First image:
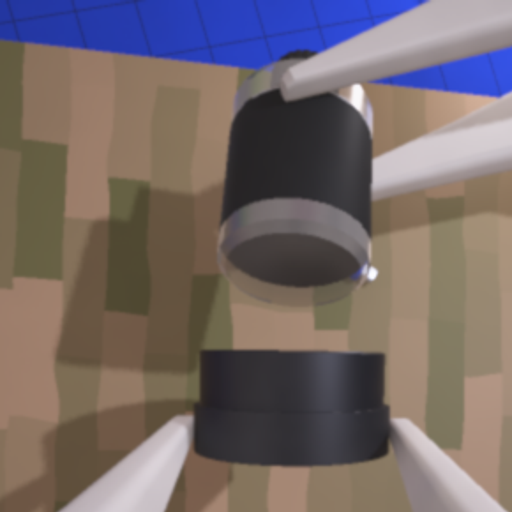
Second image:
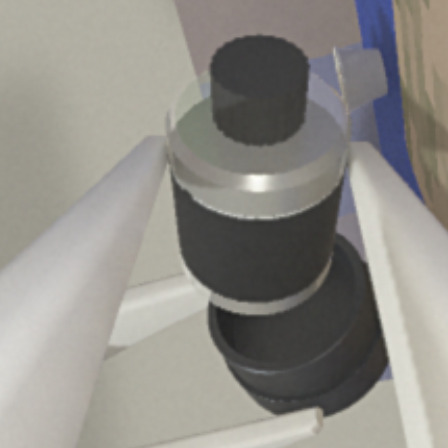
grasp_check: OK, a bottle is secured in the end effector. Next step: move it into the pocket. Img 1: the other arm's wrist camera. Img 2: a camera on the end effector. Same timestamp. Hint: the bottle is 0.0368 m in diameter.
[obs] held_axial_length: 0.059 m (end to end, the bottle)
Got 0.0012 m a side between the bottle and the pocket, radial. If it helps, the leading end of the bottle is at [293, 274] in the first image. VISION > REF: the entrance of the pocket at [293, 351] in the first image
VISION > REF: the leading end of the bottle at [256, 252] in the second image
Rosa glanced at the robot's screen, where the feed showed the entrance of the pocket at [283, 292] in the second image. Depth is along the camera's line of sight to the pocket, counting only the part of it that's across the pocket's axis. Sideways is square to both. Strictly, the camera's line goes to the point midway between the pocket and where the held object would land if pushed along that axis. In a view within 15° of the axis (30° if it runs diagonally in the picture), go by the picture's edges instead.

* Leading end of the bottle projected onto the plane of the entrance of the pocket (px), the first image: [292, 351]
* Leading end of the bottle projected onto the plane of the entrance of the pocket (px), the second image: [282, 292]
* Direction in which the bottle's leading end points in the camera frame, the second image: [-0.02, 0.69, 0.72]
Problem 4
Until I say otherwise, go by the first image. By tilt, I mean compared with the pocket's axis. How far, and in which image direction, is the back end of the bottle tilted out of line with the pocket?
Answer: 2° to the right
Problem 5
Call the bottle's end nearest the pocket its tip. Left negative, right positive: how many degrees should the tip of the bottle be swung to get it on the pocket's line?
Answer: 2°
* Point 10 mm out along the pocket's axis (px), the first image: [293, 309]
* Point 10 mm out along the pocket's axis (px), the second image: [269, 271]
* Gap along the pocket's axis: 18.4 mm
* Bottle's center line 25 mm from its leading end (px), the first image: [298, 186]
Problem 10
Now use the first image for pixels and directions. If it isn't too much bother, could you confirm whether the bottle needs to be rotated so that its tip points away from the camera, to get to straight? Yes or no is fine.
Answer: Yes
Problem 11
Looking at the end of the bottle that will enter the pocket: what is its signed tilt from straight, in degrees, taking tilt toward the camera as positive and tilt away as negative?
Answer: 23°
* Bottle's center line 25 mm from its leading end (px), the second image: [257, 186]
